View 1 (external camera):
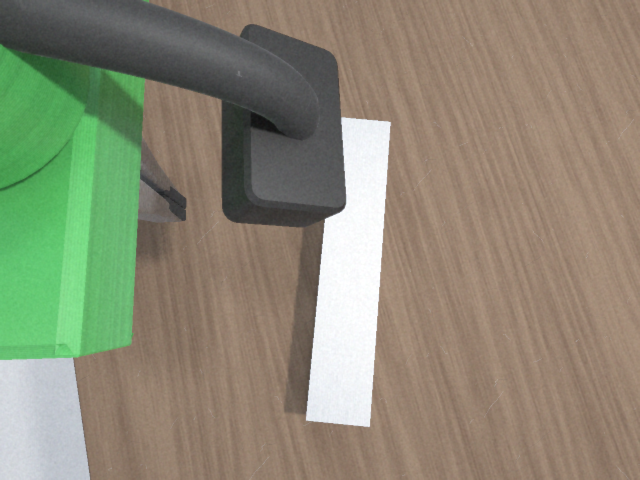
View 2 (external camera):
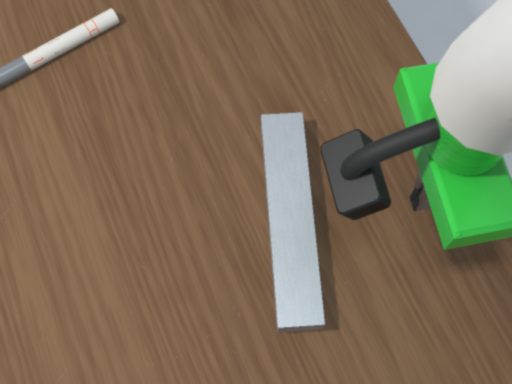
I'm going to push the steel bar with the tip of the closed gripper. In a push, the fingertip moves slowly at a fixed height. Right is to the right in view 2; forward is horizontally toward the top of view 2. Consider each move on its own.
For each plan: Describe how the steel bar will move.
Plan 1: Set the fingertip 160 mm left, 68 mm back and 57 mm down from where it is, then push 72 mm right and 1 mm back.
It slides, and turns counterclockwise by about 20° (seen from above).
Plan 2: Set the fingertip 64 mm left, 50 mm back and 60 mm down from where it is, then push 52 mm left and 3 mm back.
It slides, and turns clockwise by about 20° (seen from above).
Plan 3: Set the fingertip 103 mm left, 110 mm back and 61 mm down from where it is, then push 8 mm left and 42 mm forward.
It slides along with almost no turn.
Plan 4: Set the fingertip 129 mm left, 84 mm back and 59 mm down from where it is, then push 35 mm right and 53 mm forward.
It slides, and turns counterclockwise by about 20° (seen from above).
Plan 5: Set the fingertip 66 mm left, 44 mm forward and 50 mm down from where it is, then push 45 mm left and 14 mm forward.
It slides, and turns counterclockwise by about 15° (seen from above).
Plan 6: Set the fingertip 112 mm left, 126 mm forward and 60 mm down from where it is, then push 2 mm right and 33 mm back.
It slides along with almost no turn.
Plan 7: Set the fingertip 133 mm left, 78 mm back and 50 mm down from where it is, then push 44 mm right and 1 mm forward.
It slides, and turns counterclockwise by about 15° (seen from above).
